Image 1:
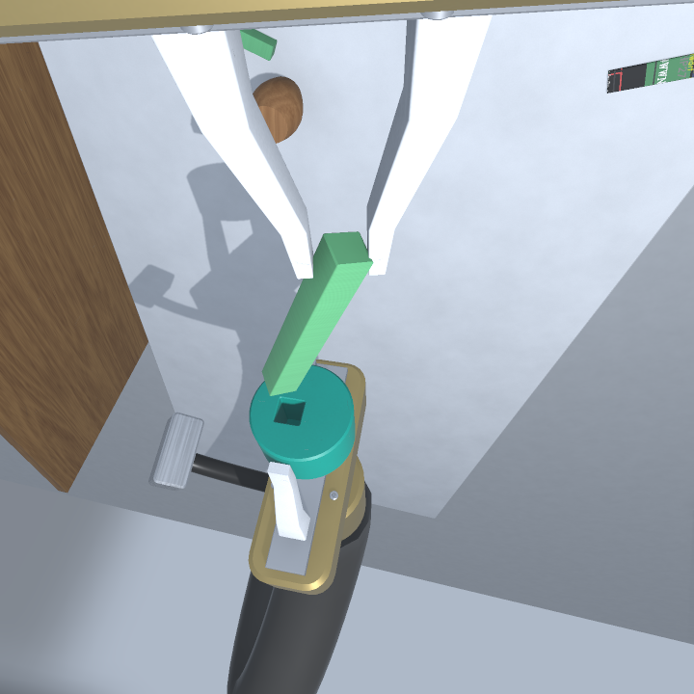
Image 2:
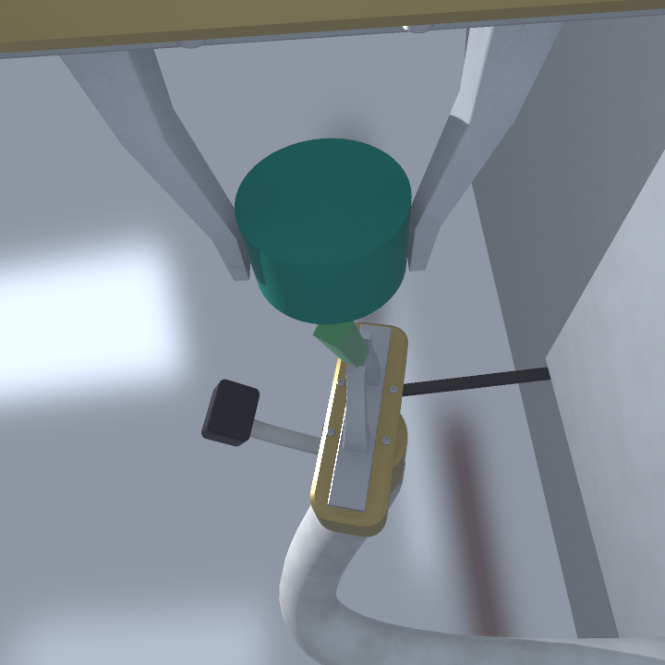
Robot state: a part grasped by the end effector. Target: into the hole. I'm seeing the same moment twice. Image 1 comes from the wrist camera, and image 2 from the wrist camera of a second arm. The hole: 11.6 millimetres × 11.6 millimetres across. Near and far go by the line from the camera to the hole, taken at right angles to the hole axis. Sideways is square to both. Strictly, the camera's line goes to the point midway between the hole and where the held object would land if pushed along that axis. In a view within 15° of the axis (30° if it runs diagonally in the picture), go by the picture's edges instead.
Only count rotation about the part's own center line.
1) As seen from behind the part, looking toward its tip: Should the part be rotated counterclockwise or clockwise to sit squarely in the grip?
Clockwise
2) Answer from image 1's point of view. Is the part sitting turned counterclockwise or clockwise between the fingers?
Counterclockwise
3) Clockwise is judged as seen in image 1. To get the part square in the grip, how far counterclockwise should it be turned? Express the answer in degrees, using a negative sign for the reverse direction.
-19.8
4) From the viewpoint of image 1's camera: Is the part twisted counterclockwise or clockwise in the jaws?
Counterclockwise
